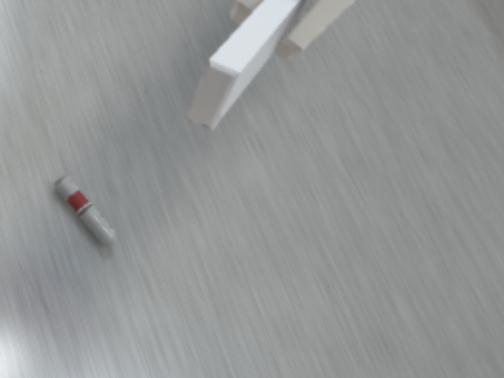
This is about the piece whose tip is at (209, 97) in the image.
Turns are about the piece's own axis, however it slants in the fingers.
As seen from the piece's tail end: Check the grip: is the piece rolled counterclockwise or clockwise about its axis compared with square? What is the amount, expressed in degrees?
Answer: Clockwise, 15°
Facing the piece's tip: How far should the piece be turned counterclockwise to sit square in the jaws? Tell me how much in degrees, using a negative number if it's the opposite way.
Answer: -15
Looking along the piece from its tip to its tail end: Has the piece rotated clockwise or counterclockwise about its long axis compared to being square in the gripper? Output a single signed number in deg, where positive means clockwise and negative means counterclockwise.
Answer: -15
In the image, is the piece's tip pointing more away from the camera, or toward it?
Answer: Toward
